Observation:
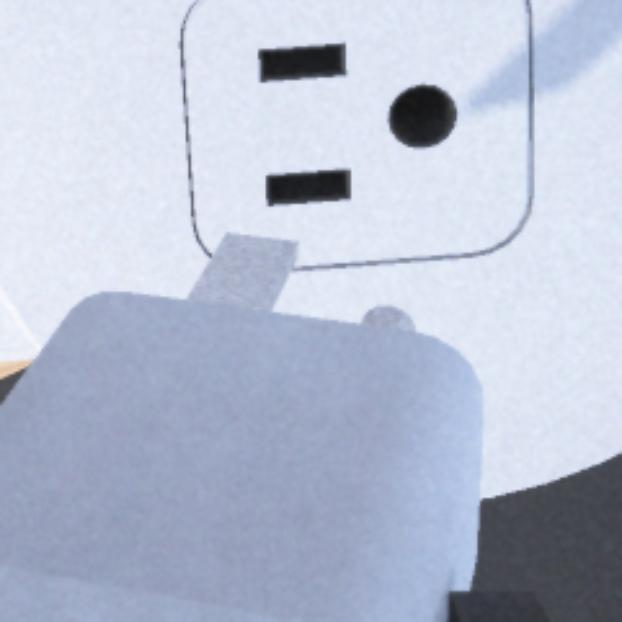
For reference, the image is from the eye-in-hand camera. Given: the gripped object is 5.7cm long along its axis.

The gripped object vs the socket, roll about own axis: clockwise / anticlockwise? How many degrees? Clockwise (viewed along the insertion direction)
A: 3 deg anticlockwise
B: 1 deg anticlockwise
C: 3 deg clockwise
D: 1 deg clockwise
C
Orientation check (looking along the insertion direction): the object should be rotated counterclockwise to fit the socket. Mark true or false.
True
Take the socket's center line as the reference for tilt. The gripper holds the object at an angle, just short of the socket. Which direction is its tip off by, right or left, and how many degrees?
Right, 18 degrees
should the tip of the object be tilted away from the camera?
no
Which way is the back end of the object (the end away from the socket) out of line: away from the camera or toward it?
Toward it
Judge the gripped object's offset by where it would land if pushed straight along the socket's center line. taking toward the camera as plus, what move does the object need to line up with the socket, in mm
+8.1 mm
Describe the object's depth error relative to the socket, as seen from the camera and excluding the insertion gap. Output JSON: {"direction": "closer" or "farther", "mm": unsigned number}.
{"direction": "farther", "mm": 8.1}
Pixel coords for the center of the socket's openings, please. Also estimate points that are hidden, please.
(360, 121)
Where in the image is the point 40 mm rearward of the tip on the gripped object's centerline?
(194, 605)
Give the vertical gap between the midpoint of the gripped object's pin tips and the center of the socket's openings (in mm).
18.3 mm
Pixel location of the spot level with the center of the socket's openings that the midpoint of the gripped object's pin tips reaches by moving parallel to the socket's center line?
(297, 220)
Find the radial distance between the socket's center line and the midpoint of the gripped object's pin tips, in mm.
11.6 mm
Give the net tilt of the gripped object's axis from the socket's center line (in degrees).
19 deg
